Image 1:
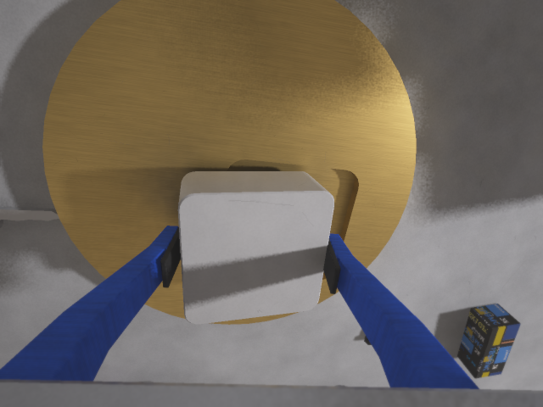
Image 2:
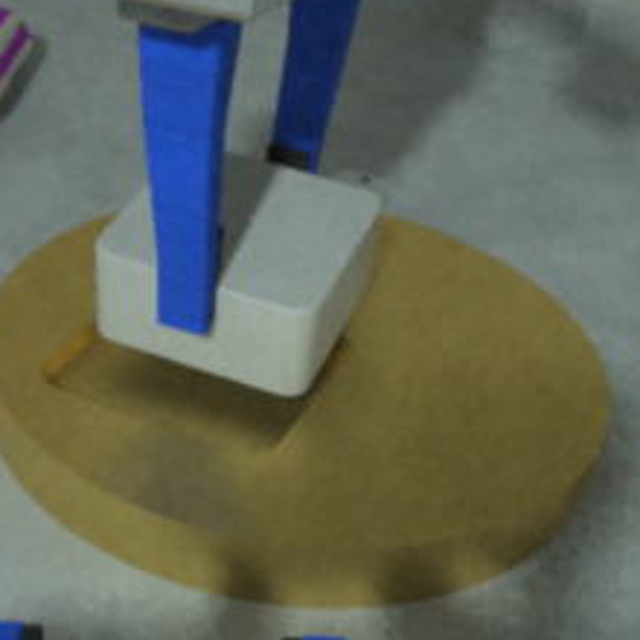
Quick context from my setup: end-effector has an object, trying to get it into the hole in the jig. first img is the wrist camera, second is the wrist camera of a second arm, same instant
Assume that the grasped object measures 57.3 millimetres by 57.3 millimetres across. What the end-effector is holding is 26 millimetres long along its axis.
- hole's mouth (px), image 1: (286, 226)
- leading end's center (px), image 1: (247, 230)
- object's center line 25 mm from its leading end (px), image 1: (257, 260)
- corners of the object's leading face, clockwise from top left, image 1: (180, 171), (312, 170), (299, 275), (186, 285)
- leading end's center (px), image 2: (236, 305)
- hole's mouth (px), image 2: (202, 357)
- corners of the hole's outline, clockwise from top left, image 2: (26, 376), (154, 269), (362, 339), (261, 465)
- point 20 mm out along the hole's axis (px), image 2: (208, 288)
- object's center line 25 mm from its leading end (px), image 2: (243, 223)
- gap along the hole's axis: 5.5 mm
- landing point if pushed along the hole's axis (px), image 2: (234, 323)
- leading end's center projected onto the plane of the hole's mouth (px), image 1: (247, 224)

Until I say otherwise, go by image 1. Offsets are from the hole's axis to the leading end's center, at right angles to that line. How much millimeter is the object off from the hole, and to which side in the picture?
18.5 mm to the left

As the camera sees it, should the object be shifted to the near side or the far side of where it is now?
the far side

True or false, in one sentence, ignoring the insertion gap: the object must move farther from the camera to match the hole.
True, it must move farther from the camera.

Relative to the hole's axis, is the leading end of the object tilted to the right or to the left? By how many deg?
left, 6°

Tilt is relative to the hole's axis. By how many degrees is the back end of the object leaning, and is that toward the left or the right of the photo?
6°, toward the right.

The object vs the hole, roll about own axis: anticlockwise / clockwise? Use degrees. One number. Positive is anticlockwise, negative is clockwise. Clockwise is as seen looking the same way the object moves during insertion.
4

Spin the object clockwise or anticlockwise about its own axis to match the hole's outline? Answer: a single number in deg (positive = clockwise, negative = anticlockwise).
4

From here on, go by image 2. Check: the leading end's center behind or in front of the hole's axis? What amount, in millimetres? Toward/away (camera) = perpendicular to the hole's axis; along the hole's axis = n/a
behind, 17.9 mm

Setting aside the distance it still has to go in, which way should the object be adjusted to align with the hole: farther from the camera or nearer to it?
Nearer

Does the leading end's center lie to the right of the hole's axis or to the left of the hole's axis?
right

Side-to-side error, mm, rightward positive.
7.6 mm
